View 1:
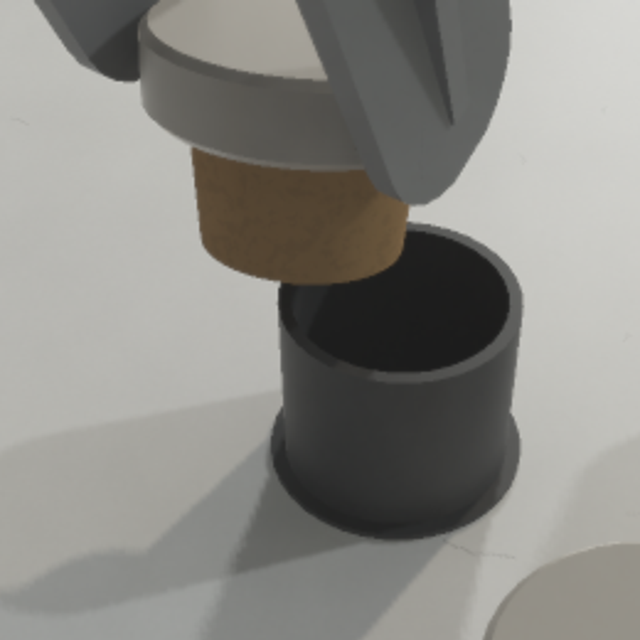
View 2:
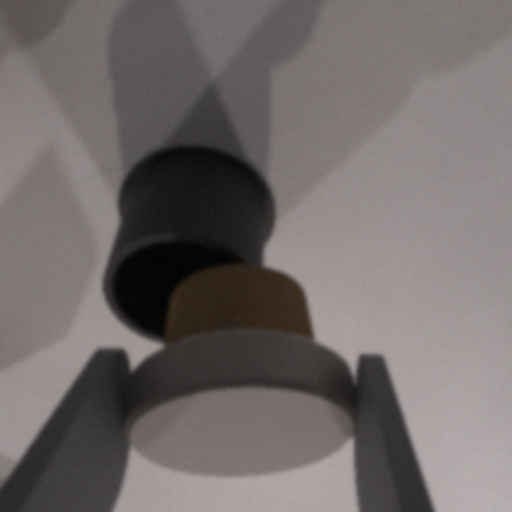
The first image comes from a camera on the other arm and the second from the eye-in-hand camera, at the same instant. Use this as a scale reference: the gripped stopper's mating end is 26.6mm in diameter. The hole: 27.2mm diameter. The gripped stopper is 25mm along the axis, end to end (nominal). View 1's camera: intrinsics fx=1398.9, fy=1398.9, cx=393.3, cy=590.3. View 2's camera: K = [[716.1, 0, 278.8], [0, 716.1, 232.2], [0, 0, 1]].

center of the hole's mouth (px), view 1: (400, 297)
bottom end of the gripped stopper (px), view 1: (302, 238)
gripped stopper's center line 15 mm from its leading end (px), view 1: (306, 116)
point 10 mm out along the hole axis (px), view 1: (402, 231)
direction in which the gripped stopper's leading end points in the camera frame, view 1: [-0.07, 0.78, 0.62]
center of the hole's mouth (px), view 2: (182, 294)
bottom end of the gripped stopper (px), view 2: (239, 303)
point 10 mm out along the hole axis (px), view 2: (175, 333)
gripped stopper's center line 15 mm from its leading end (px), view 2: (241, 379)
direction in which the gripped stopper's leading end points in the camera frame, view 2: [-0.06, -0.79, 0.62]
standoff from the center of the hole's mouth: 0.68 cm
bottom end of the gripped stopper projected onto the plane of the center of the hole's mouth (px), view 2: (241, 278)
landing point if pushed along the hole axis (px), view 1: (303, 283)
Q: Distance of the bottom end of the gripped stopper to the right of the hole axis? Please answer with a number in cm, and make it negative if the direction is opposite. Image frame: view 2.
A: 1.06
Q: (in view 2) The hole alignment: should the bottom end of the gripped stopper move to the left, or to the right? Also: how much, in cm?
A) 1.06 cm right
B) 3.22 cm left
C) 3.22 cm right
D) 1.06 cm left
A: D
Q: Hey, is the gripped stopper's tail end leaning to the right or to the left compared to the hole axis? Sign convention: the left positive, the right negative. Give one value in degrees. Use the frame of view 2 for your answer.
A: -7
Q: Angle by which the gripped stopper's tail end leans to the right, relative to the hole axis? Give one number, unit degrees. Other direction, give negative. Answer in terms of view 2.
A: 7
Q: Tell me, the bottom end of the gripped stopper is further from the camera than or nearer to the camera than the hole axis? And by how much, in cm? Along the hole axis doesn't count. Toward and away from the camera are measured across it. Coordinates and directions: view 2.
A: nearer, 0.63 cm
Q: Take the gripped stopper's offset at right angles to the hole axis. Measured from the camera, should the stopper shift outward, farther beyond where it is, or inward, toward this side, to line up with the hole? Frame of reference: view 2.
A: Outward
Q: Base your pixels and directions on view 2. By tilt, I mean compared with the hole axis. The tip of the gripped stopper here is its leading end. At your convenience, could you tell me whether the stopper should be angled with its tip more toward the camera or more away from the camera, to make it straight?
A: Away
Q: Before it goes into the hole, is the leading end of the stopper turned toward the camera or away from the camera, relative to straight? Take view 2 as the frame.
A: toward
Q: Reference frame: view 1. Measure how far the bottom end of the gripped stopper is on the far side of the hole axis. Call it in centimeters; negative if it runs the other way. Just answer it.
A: 0.27
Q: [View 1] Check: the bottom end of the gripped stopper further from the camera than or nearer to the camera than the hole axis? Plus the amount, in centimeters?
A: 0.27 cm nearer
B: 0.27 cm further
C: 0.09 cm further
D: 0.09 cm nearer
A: B
